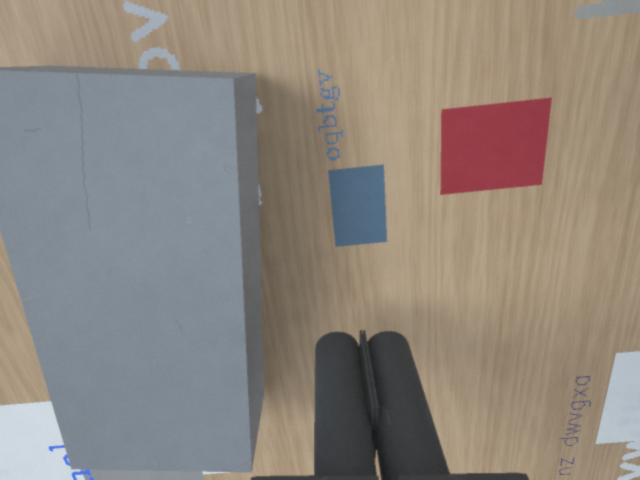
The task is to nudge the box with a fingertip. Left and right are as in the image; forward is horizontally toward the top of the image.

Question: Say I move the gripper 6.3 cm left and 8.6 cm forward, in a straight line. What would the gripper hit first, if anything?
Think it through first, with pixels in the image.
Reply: Path of the gripper's tip: (361, 357) to (78, 28)
Height above the table: 2.1 cm to 2.1 cm
After 3.0 cm, a finger hits the box at (242, 295).
Answer: The box

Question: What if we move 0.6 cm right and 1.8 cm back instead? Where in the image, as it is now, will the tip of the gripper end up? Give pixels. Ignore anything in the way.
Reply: (377, 403)

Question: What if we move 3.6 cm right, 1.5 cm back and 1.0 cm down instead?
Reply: (465, 371)
